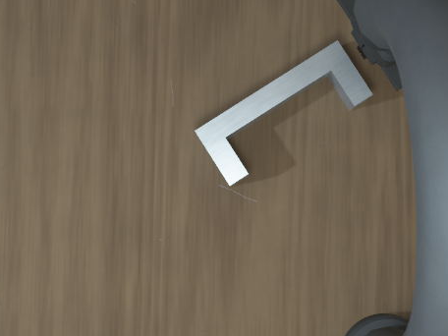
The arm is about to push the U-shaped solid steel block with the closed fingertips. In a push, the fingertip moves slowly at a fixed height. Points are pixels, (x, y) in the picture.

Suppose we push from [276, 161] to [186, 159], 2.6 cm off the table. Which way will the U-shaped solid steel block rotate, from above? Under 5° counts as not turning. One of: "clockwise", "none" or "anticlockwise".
clockwise
